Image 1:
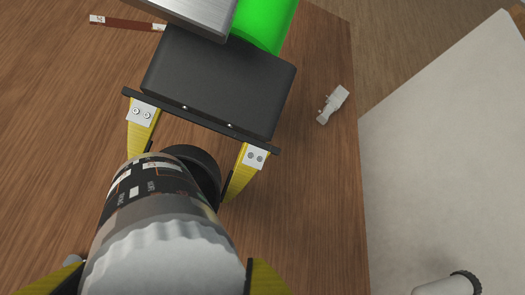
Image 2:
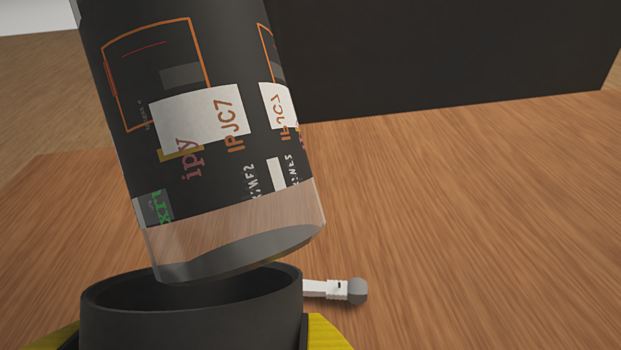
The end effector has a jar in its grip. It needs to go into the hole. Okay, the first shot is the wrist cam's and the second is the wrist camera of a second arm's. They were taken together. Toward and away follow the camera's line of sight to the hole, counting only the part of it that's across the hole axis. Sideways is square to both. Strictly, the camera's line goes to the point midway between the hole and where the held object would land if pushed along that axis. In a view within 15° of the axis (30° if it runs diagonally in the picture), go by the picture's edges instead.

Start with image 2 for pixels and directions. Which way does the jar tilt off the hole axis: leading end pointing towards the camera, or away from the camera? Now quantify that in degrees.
2 degrees away

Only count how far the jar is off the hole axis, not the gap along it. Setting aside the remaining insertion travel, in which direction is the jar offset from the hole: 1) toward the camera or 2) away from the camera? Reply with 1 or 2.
1

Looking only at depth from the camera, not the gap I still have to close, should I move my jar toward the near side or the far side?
Toward the far side.

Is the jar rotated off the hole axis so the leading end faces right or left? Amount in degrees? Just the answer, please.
16 degrees right

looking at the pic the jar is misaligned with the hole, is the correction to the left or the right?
to the left

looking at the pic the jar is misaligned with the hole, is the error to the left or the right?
to the right
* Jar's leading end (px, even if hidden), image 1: [153, 188]
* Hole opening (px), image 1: [175, 197]
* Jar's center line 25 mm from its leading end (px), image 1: [155, 201]
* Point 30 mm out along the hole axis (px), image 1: [167, 215]
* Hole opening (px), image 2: [202, 277]
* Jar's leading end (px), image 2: [247, 250]
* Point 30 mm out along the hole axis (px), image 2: [202, 184]
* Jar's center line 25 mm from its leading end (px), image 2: [223, 172]
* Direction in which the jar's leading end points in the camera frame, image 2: [0.28, 0.96, 0.04]
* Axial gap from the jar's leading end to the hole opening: 9.2 mm
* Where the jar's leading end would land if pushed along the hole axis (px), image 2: [247, 280]
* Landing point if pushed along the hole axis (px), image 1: [157, 184]
